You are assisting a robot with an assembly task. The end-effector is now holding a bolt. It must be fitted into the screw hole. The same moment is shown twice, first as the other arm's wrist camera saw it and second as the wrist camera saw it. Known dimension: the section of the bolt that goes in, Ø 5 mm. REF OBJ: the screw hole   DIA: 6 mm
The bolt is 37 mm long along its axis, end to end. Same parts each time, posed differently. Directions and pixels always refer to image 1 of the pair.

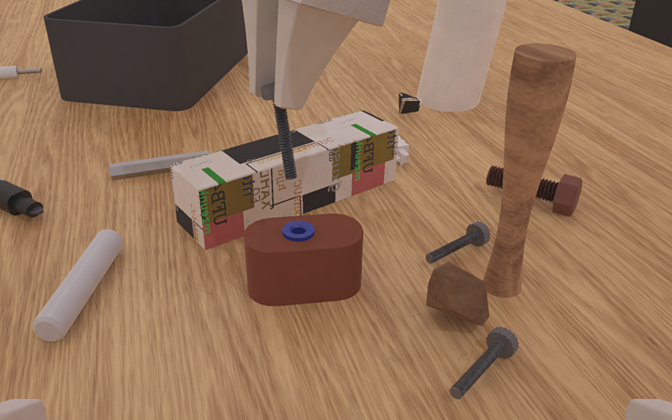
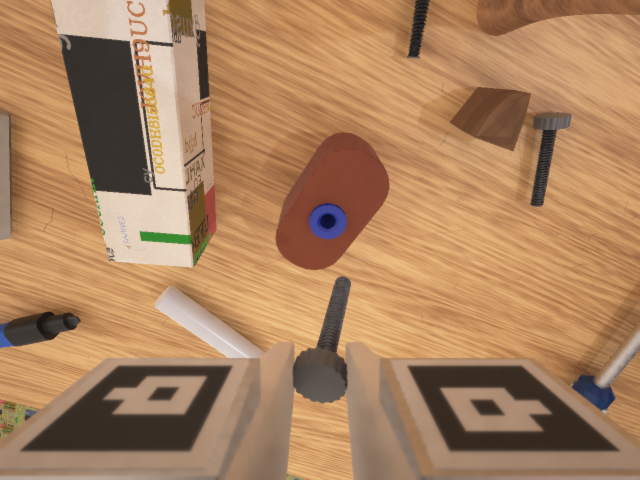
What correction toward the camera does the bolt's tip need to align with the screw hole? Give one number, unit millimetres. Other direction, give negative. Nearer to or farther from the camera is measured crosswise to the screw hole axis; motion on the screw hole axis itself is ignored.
-7.2

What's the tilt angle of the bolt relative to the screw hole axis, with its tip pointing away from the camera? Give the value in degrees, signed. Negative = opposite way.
-9

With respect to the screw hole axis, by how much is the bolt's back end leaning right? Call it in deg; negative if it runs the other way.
-7
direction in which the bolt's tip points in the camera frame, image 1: [0.12, 0.91, 0.38]

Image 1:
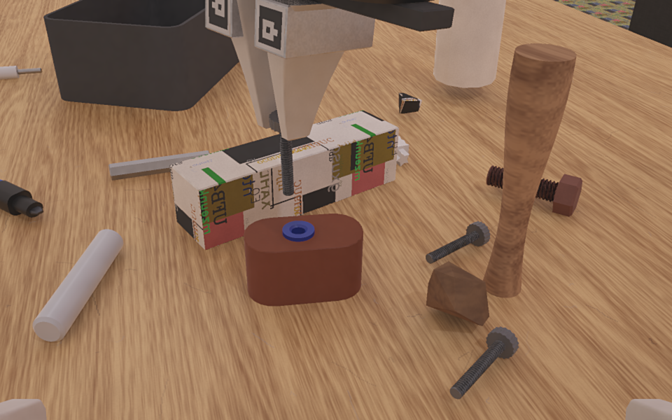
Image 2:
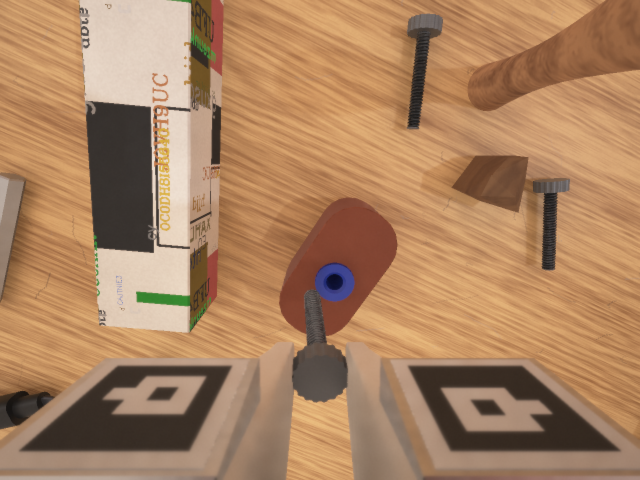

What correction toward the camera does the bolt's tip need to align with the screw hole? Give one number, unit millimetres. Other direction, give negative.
6.6

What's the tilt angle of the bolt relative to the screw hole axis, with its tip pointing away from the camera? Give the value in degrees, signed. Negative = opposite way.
6

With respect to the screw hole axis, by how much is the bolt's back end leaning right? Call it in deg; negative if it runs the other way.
-1
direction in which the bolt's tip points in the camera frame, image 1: [0.00, 0.80, 0.60]

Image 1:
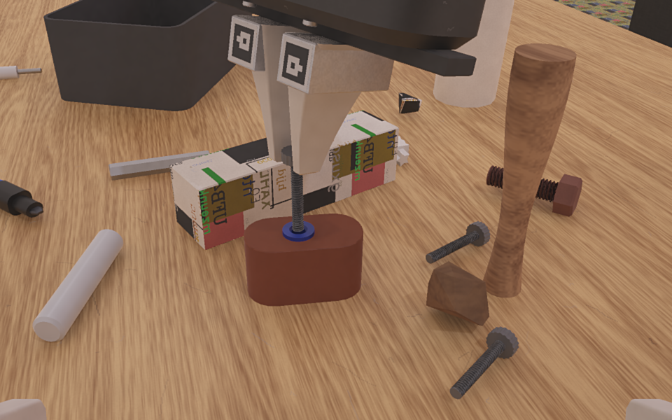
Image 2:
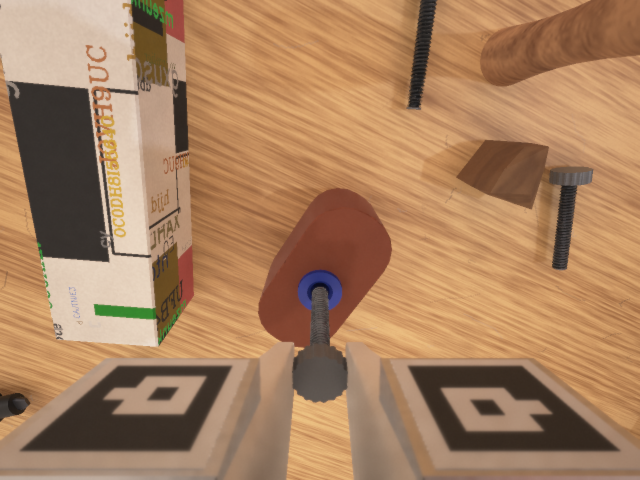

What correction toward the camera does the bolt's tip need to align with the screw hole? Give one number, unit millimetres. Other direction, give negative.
-0.1

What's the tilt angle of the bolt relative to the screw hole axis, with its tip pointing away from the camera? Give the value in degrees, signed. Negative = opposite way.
0

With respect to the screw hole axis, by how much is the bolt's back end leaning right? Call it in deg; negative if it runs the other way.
0
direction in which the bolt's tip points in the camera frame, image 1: [-0.01, 0.86, 0.51]

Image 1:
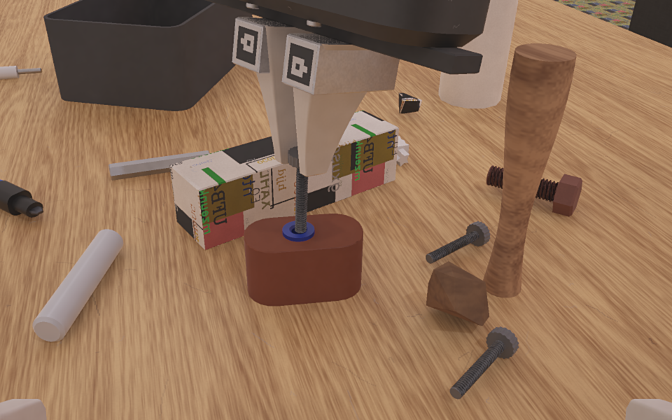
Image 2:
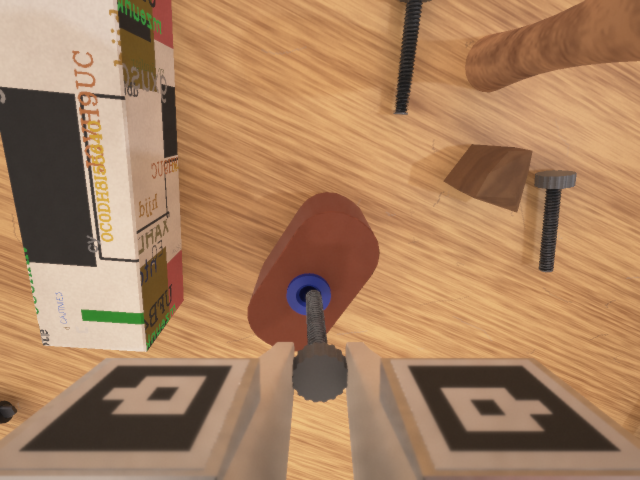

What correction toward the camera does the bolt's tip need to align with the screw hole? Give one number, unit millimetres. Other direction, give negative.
-1.2

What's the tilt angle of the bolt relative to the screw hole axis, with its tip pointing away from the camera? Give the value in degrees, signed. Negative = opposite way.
1

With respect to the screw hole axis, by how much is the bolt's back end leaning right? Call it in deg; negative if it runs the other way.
2
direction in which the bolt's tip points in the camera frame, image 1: [-0.05, 0.85, 0.53]

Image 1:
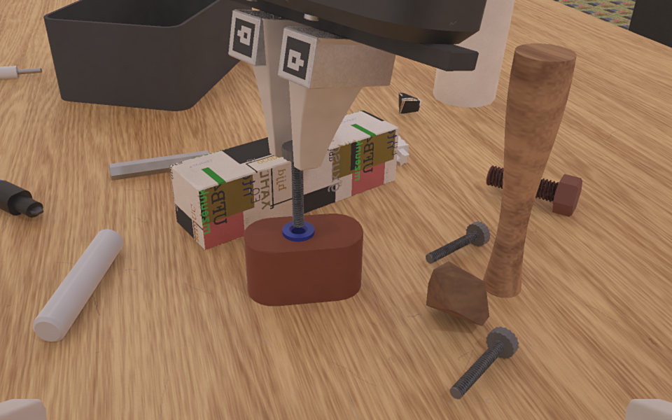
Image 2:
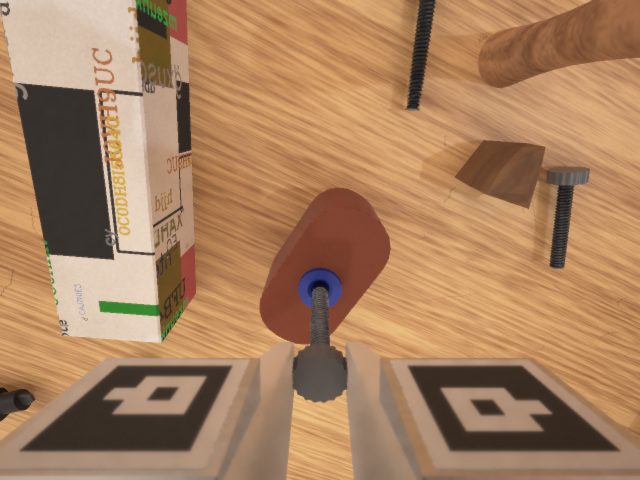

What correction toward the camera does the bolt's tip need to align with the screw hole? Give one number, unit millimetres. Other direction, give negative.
0.0

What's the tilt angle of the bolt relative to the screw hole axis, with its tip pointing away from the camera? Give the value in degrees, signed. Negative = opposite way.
0

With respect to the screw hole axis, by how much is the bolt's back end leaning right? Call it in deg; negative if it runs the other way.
0
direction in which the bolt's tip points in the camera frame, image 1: [-0.02, 0.86, 0.52]

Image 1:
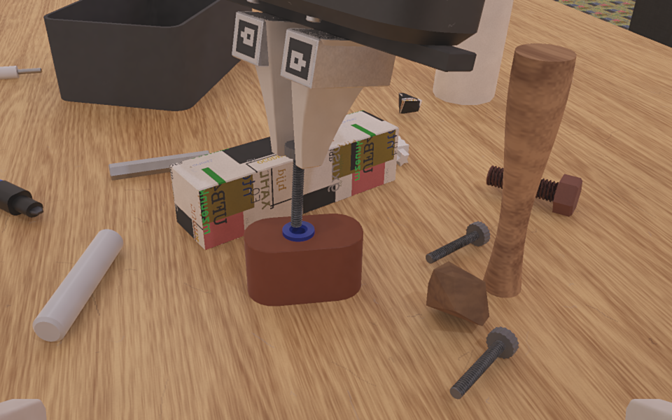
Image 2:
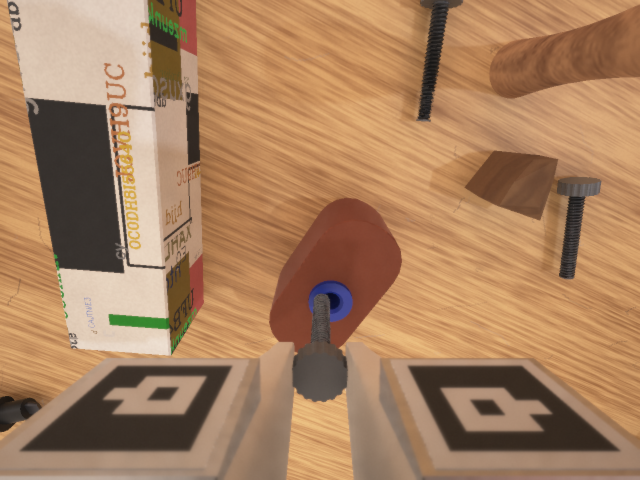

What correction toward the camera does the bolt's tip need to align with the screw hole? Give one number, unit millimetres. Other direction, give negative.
2.8

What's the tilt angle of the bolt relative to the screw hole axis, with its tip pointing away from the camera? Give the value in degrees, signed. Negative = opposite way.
-4

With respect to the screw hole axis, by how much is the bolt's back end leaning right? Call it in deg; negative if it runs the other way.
3
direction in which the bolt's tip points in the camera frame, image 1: [-0.06, 0.89, 0.46]
